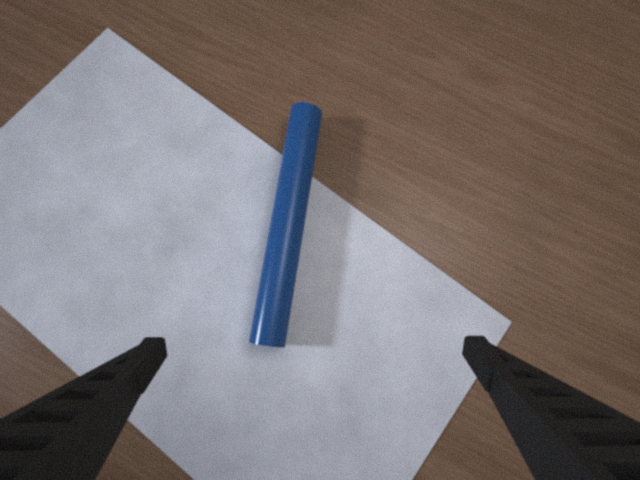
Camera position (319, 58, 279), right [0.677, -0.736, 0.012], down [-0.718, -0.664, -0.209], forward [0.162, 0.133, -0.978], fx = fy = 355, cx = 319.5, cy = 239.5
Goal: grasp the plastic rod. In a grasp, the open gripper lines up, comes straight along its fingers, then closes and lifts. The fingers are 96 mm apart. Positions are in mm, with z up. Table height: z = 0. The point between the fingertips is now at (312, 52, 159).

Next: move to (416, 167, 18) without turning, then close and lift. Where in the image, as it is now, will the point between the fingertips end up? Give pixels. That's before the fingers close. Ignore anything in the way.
(297, 131)

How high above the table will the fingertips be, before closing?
18 mm

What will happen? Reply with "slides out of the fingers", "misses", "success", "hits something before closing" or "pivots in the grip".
success

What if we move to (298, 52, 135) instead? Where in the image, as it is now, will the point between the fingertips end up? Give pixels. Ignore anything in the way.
(290, 368)

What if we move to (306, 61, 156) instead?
(281, 338)
